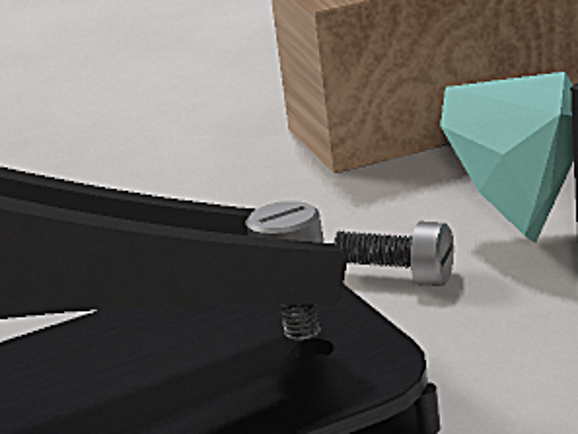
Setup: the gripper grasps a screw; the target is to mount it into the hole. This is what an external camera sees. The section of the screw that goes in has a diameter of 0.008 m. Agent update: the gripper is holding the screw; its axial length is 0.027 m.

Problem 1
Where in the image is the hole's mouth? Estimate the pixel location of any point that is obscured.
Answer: (313, 349)

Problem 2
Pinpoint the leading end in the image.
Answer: (303, 332)

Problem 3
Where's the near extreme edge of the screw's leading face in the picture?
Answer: (304, 339)

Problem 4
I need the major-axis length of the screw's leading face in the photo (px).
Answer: 36

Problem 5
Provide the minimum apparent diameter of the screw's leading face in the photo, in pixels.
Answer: 16

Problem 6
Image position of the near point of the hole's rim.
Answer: (314, 359)

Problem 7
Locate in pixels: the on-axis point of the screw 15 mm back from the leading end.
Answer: (291, 268)

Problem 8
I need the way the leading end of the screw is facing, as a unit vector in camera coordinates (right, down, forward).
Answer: [0.05, 0.83, 0.56]

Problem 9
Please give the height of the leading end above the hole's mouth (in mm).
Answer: 3

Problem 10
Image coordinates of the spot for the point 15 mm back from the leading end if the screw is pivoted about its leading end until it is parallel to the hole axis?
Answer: (294, 270)

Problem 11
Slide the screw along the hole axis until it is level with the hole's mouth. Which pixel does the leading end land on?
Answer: (304, 344)

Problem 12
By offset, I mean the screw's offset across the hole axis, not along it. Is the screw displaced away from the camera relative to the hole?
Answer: Yes

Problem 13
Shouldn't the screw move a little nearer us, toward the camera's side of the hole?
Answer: Yes

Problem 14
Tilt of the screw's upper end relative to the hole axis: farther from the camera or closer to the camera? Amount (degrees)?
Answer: 4° farther

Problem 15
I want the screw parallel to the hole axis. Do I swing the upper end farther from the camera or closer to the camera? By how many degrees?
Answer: 4° closer

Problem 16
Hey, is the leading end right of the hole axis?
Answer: no

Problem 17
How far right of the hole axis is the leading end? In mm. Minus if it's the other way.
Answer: -2
